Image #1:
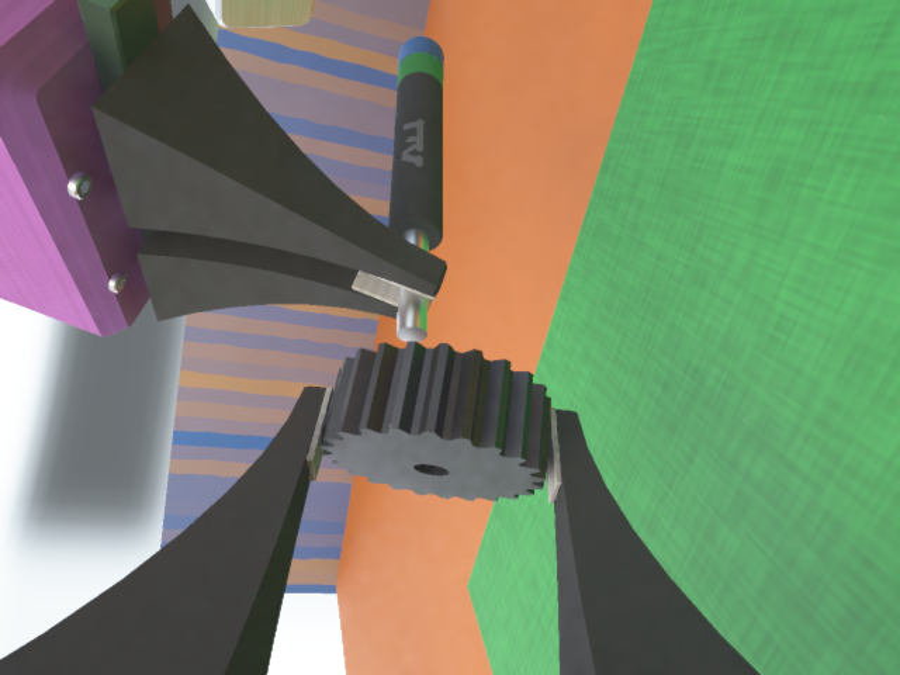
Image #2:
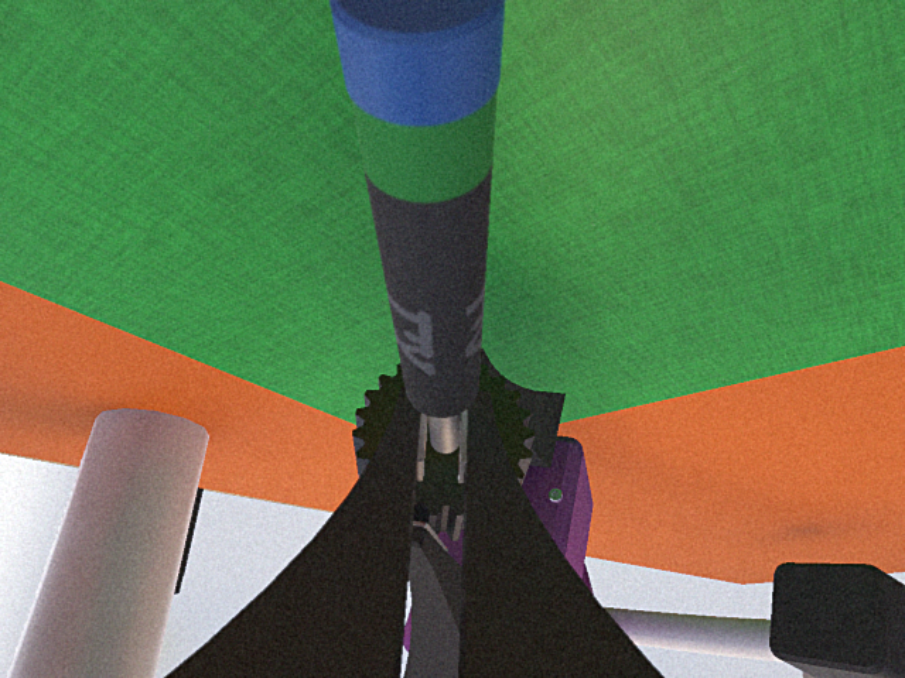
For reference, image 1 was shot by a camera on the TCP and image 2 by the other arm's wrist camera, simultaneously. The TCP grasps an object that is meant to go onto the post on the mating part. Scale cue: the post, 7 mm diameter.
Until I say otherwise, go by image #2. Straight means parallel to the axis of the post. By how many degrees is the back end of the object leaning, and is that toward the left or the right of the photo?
5°, toward the left.
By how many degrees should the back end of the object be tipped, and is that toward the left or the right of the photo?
5°, toward the right.
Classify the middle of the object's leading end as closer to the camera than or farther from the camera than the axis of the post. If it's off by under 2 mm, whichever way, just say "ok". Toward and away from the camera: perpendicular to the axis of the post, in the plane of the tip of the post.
Farther
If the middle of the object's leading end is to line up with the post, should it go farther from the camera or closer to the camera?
Closer
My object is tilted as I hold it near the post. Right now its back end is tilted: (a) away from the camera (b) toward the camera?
b
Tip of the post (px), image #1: (412, 334)
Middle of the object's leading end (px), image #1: (444, 392)
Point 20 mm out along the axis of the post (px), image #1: (409, 416)
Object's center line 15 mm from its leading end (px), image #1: (433, 458)
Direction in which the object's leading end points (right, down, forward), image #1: [0.14, -0.87, 0.48]
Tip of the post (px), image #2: (445, 438)
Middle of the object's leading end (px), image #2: (444, 427)
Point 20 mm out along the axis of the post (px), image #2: (447, 466)
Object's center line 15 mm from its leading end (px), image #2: (441, 454)
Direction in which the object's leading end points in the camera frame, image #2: [0.06, -0.61, -0.79]
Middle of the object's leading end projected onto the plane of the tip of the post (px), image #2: (443, 407)
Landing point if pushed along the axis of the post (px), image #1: (444, 341)
